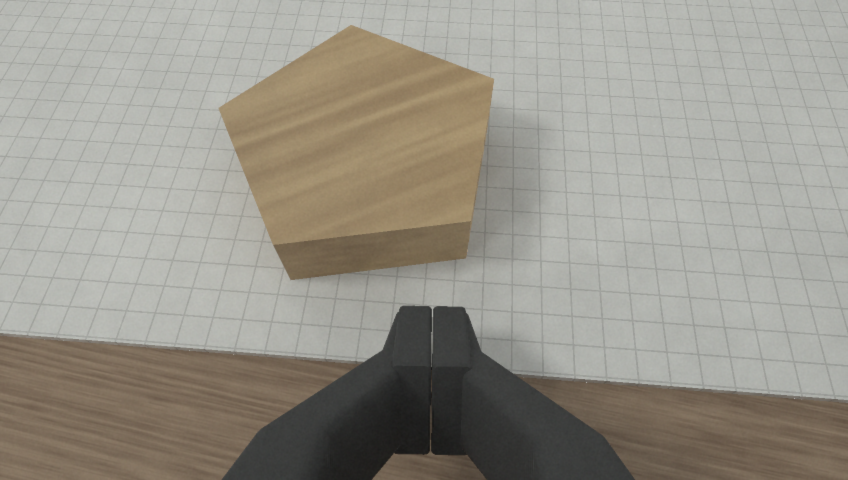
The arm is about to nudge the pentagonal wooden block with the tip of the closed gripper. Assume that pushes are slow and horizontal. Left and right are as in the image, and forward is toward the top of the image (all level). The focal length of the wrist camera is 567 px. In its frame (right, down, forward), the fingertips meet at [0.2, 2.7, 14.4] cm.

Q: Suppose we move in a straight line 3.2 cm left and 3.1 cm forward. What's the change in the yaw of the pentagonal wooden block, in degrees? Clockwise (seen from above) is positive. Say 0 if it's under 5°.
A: 18

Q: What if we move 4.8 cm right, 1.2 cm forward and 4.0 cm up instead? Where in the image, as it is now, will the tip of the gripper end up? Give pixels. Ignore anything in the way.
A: [671, 221]

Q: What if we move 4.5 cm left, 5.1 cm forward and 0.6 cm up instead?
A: [274, 170]

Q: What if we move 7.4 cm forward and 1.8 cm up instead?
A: [430, 78]

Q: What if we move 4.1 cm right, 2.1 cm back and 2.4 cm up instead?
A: [641, 407]
